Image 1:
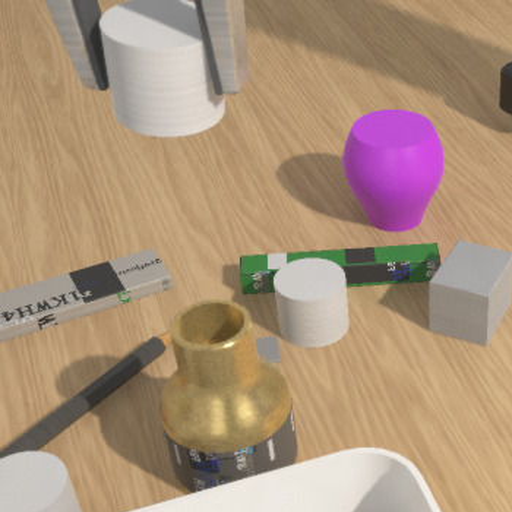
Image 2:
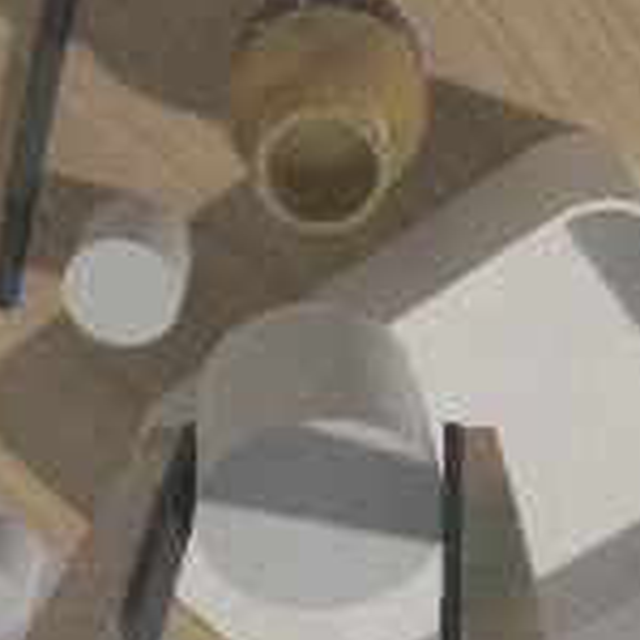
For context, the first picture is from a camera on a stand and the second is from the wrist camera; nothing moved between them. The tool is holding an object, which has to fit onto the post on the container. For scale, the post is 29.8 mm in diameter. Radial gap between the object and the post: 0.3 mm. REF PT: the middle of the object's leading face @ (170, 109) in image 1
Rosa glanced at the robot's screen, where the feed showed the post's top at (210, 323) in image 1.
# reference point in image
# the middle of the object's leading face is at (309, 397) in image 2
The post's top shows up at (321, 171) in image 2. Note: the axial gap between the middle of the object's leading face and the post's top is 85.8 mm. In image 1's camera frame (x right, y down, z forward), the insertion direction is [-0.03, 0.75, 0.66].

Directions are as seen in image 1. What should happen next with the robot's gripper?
Tilt the object's rear end 3.7 degrees to the left and 3.3 degrees further from the camera, pivoting on its leading end. Then push it straight on.

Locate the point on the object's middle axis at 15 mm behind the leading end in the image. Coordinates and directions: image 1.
(164, 64)

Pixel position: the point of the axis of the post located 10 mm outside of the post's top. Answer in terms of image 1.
(206, 301)

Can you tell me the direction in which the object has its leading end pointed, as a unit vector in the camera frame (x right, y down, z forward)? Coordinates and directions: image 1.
[-0.11, 0.73, 0.68]

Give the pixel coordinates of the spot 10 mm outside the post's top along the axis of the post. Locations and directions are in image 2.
(320, 190)

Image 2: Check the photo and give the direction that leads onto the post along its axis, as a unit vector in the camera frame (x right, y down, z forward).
[-0.06, -0.46, 0.89]

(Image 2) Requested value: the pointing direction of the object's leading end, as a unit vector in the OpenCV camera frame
[-0.15, -0.47, 0.87]

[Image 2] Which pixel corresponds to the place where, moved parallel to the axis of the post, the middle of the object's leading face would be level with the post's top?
(321, 171)

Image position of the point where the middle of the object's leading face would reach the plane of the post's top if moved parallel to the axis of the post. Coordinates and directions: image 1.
(210, 323)
